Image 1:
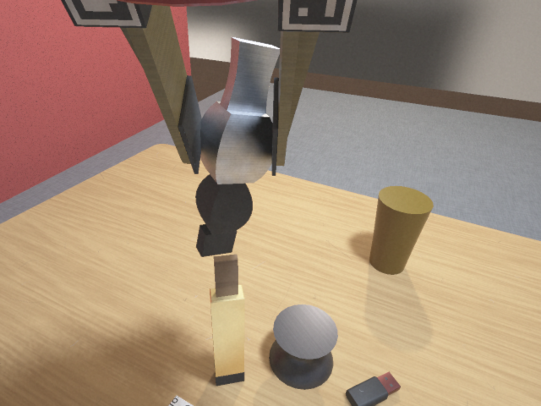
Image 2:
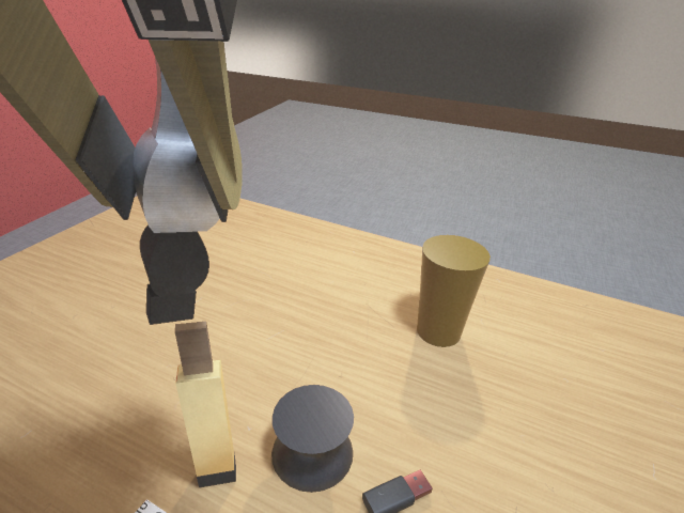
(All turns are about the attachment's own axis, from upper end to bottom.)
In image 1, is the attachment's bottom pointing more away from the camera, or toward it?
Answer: Away
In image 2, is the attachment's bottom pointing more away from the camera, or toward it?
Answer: Away
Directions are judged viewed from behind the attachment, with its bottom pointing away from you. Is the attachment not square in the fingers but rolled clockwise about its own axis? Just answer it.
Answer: No
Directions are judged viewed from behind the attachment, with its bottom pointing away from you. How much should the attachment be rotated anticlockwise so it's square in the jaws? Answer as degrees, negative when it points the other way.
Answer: -30
